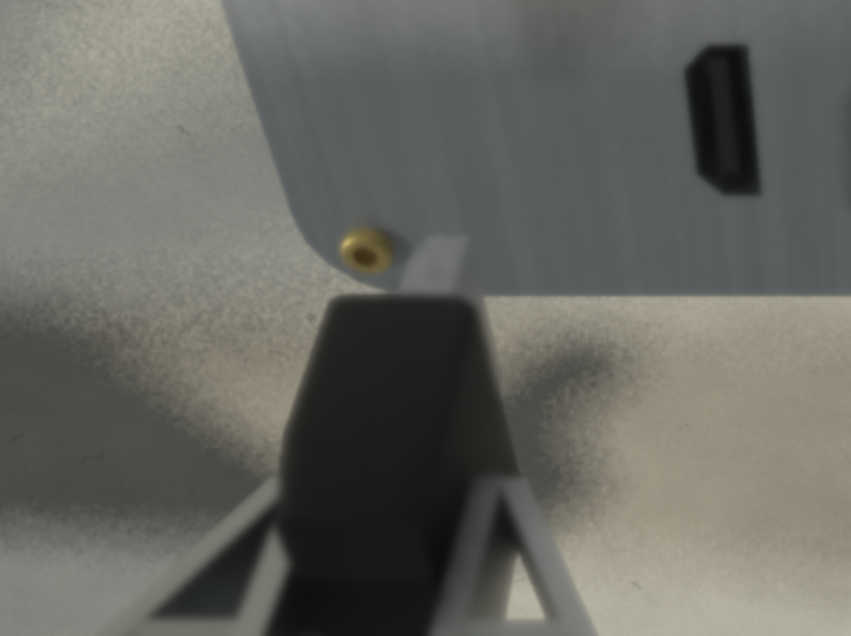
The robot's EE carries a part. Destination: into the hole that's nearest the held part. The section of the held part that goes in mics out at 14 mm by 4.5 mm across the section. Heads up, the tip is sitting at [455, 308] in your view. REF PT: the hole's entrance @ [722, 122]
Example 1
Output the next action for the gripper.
Shift the part 0.016 m to the right and 0.007 m nearer to the camera. Then slide it straight in.

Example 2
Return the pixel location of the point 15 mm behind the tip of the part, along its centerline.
[413, 464]

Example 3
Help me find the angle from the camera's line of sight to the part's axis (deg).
45

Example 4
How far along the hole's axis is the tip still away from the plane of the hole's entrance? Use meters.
0.019 m

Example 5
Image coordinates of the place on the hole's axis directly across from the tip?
[700, 289]

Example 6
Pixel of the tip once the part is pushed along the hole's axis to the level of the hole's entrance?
[500, 141]
